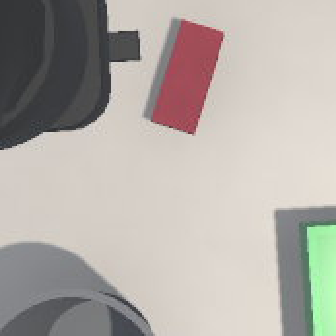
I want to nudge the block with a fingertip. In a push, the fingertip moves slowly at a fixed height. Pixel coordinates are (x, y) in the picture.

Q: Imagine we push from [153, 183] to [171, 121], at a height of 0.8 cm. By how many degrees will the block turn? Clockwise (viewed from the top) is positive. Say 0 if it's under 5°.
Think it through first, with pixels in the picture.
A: In the picture, it goes mostly up.
The center of mass is at [188, 78].
The push's line passes through the center of mass.
Pushing up, through the center of mass, slides it with almost no turn.
Answer: 0
